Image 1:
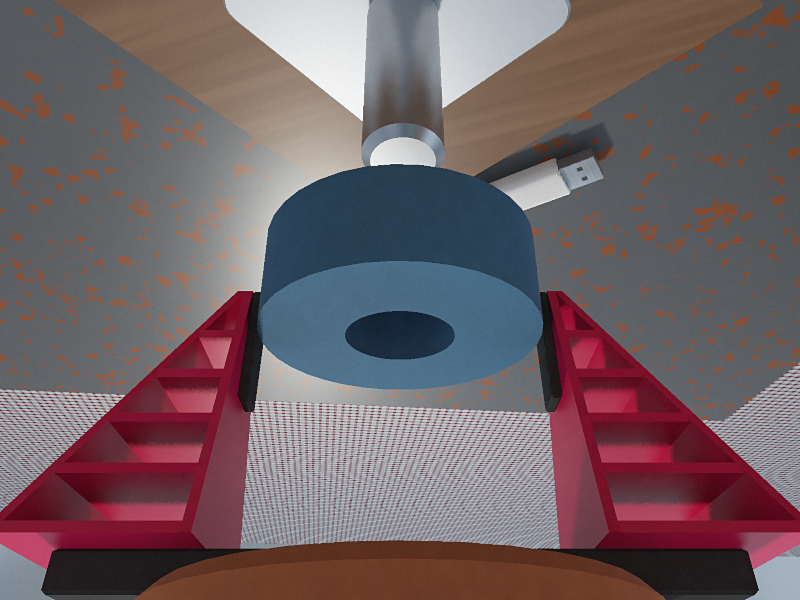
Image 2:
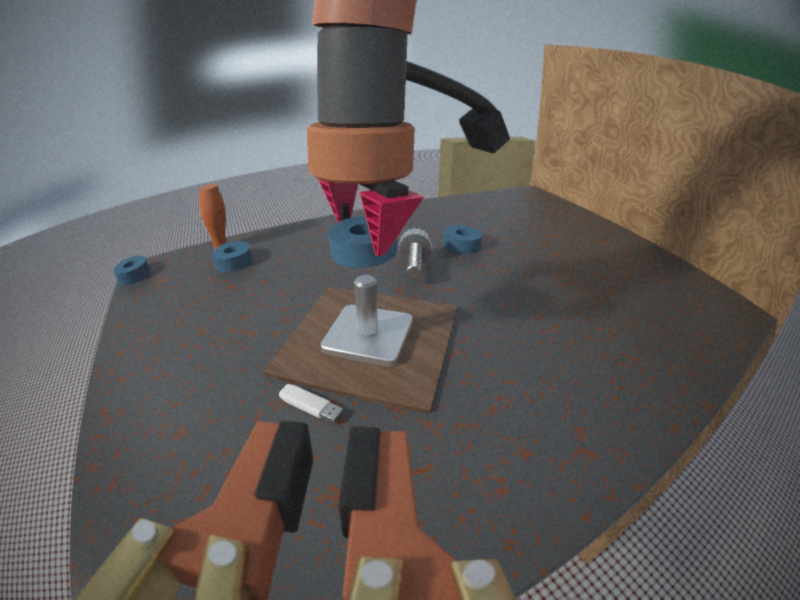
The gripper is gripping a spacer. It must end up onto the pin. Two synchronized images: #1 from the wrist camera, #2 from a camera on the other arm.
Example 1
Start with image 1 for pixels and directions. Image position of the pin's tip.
(403, 161)
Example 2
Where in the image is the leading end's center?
(400, 250)
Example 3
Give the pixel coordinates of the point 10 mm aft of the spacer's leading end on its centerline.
(400, 295)
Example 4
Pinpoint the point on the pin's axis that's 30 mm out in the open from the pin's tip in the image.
(403, 278)
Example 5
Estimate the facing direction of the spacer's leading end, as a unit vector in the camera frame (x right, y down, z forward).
[0.00, -0.87, 0.49]
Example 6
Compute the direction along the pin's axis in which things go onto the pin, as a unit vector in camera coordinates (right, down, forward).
[0.00, -0.84, 0.54]
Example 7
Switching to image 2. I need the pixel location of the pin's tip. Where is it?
(365, 279)
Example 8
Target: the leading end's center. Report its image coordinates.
(364, 251)
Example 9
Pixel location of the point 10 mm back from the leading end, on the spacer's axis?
(363, 239)
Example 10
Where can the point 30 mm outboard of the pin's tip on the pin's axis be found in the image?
(363, 244)
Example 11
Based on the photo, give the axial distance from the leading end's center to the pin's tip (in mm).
24.0
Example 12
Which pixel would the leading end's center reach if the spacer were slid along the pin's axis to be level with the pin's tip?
(365, 278)
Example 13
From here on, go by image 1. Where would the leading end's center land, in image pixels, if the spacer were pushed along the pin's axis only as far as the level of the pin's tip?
(400, 159)
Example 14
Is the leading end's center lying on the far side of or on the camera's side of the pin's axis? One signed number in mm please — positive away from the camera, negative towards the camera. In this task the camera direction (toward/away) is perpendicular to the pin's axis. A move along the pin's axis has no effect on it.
-0.8
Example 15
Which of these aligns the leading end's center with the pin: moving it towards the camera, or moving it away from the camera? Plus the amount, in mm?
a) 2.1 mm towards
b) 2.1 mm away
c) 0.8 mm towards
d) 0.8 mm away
d
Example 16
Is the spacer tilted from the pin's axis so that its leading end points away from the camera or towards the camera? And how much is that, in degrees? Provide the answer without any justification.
3.4° towards
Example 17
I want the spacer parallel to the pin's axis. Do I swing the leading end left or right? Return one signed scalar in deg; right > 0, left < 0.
-0.1
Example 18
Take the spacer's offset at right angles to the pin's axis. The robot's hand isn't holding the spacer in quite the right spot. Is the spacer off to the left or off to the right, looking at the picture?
It's off to the left.
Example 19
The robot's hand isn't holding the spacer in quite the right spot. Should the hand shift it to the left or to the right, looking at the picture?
It should shift it to the right.
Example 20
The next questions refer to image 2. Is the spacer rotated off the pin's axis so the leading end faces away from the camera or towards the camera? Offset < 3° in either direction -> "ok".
ok
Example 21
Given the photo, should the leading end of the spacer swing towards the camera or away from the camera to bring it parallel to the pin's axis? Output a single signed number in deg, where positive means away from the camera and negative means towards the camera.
-1.5
